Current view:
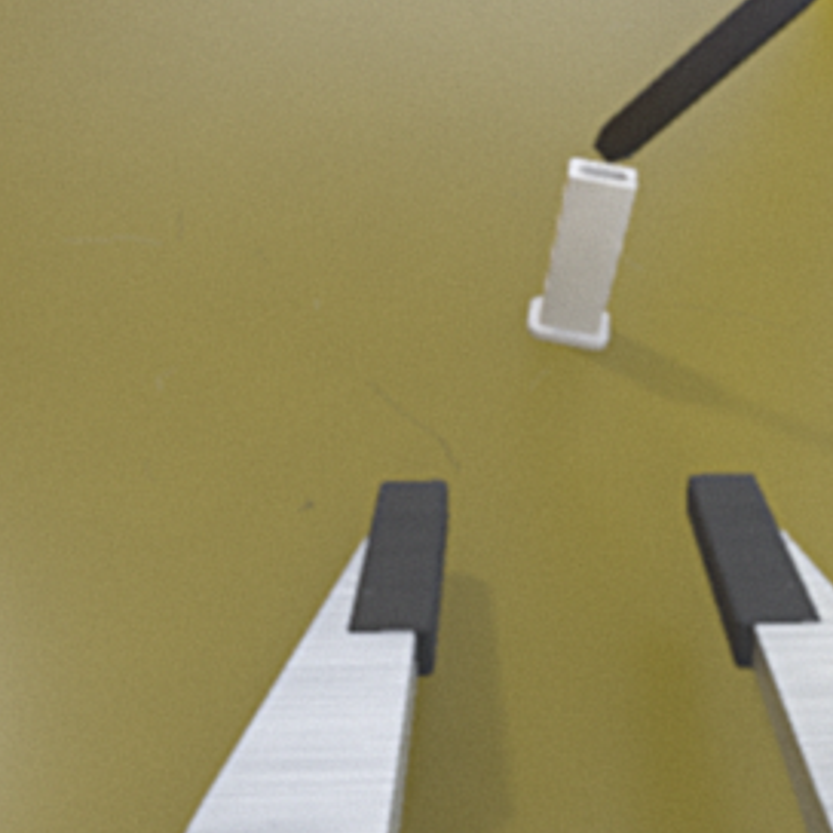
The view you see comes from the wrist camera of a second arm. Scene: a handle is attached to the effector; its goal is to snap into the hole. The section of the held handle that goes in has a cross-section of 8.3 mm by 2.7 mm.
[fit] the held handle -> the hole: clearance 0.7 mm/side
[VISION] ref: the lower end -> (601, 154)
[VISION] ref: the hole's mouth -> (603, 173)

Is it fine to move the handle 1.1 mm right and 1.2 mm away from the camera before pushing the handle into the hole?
No. That move goes the wrong way. Tilt the handle's top 33° left, pivoting on its lower end. Turn it 23° counterclockwise, as seen from its top. Move the handle 1.1 mm right and 1.2 mm toward the camera. Then push it straight in.
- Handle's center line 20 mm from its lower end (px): (678, 88)
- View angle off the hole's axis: 62°
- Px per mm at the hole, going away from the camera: 2.5
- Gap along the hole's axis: 3.2 mm
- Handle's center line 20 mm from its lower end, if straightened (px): (623, 58)
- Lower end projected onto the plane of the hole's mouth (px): (598, 169)
